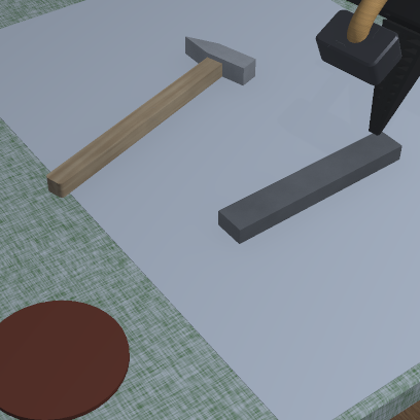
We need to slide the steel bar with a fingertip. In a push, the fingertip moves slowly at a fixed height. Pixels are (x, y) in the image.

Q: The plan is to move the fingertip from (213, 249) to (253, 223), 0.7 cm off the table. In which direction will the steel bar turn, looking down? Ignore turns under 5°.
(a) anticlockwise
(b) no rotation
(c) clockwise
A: b
